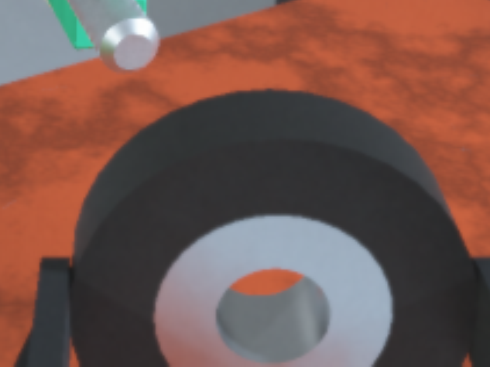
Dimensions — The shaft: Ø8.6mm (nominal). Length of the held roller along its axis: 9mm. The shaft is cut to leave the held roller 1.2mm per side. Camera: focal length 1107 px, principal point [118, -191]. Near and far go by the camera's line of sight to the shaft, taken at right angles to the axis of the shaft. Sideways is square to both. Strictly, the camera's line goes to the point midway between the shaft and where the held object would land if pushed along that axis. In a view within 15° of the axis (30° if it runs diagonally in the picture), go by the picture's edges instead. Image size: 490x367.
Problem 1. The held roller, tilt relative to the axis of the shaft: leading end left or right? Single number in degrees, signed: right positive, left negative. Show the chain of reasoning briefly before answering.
Leading end at [261, 251]
10 mm back along its center line: [274, 321]
If it were straight, that would be at [305, 320]
The difference has a component of 27.0 px left
At about 10.56 px/mm, that's 27.0 / 10.56 = 2.6 mm
Its back end leans asin(2.6 / 10) = 15° that way, so its leading end points right
=> 15
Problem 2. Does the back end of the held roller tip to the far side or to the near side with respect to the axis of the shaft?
near side
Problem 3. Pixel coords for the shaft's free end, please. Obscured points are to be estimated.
[133, 51]
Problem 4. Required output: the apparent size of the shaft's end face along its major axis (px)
41
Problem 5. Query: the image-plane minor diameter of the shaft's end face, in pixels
33
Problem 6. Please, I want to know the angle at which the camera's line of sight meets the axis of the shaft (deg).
36
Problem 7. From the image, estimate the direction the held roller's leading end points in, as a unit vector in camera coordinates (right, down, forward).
[0.00, -0.29, 0.96]
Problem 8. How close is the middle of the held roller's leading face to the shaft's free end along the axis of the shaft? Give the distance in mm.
41.5 mm
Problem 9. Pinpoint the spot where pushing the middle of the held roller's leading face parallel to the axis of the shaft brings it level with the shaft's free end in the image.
[133, 51]
